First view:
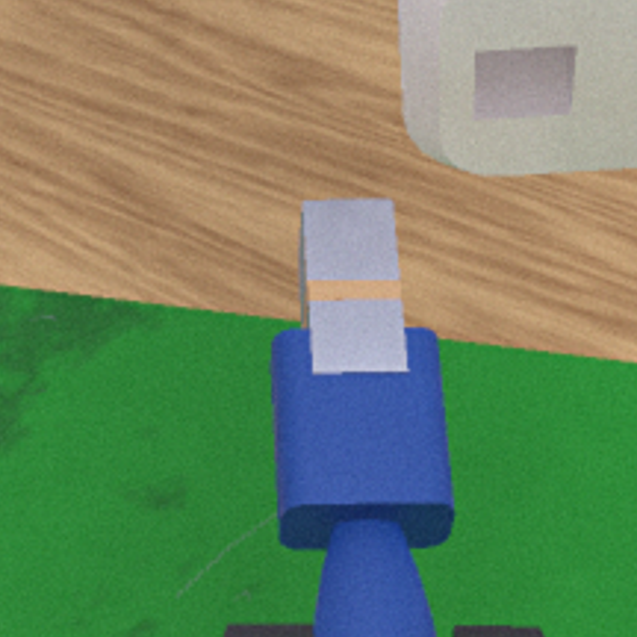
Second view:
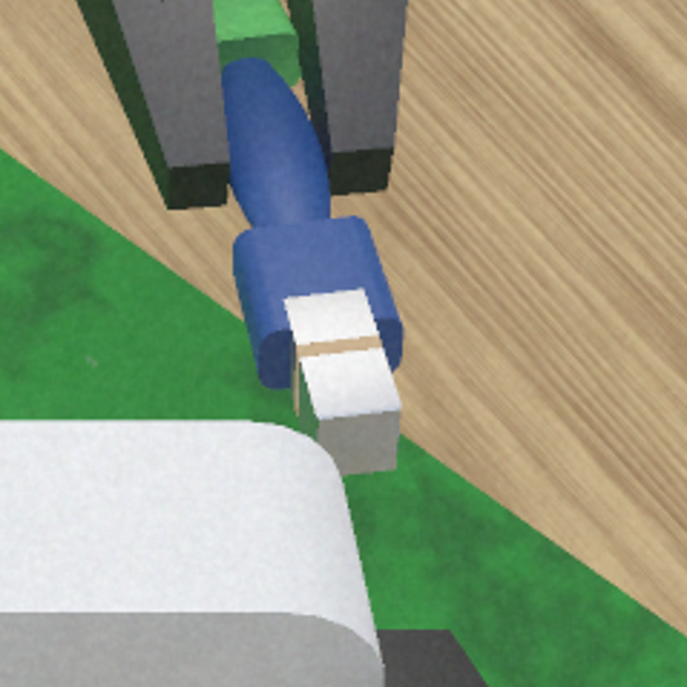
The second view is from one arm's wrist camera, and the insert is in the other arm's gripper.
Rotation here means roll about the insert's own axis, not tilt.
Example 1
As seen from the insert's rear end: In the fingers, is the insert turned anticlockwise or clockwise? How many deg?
Clockwise, 1 degree
